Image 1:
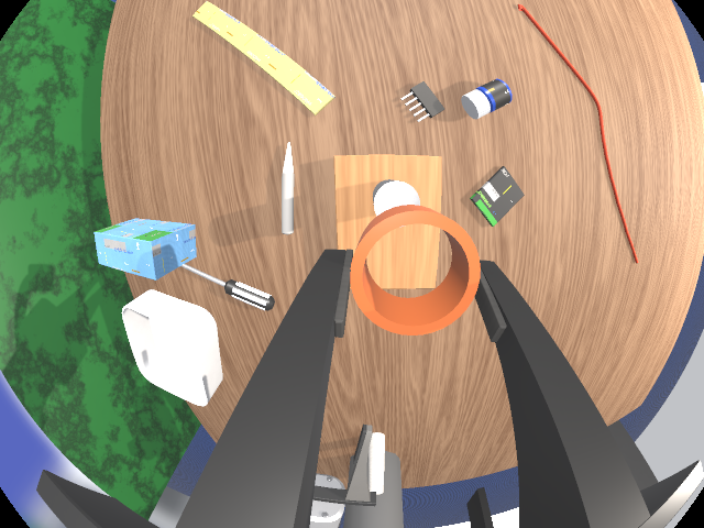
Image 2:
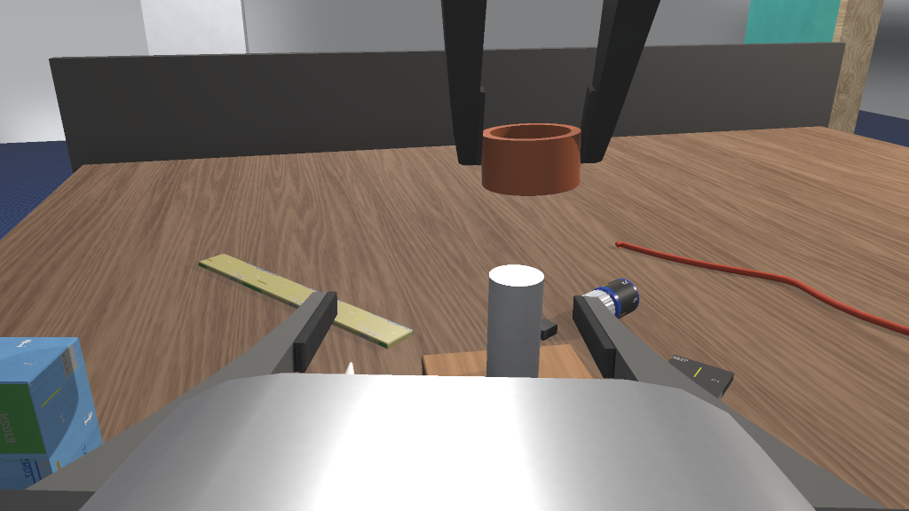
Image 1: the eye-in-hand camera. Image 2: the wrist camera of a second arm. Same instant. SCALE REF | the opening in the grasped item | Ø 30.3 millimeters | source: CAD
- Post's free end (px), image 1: [397, 204]
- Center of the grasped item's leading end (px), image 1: [409, 258]
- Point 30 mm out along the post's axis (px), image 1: [405, 212]
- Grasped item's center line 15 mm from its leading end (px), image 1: [415, 272]
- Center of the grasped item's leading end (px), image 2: [530, 183]
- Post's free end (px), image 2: [516, 275]
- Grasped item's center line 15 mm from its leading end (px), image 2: [530, 144]
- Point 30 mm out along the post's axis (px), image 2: [519, 207]
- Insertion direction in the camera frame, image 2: [0.00, 0.93, 0.37]
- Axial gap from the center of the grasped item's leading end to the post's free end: 44 mm
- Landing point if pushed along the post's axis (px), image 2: [525, 288]
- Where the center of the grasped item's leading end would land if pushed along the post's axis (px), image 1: [397, 231]
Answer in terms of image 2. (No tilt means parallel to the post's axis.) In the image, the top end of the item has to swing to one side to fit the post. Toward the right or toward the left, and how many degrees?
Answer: Toward the right, 3°
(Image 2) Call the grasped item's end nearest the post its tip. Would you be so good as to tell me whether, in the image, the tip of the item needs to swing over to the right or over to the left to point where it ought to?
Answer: It needs to swing 3° over to the left.
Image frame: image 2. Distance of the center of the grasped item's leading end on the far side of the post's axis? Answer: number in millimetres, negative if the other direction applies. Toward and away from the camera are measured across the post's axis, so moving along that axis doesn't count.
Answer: -13
